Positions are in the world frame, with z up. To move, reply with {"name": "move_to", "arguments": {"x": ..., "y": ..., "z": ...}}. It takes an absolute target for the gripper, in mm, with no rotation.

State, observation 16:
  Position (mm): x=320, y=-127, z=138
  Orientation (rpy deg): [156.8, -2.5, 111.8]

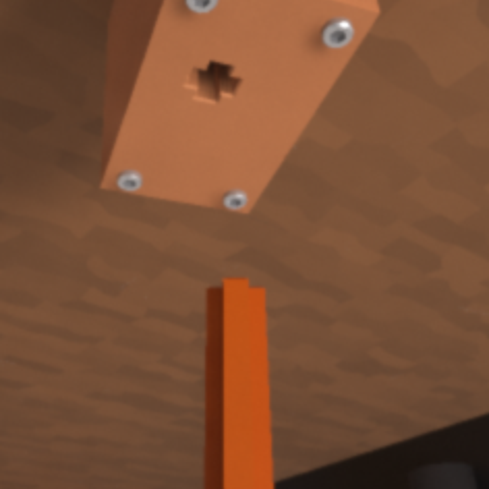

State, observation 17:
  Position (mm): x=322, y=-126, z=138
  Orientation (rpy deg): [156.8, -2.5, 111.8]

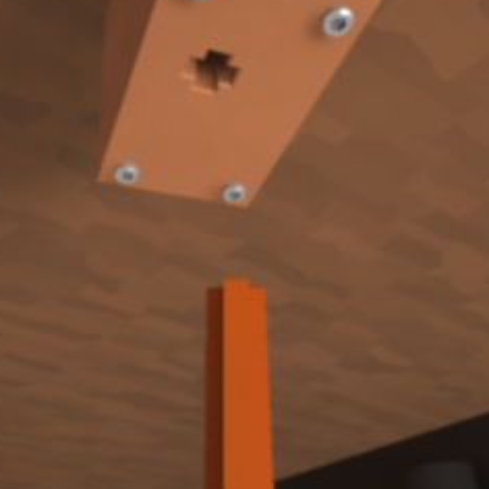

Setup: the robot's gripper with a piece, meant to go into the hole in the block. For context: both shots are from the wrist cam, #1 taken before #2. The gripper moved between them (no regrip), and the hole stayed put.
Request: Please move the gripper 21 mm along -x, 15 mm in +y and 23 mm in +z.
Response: {"name": "move_to", "arguments": {"x": 301, "y": -111, "z": 161}}
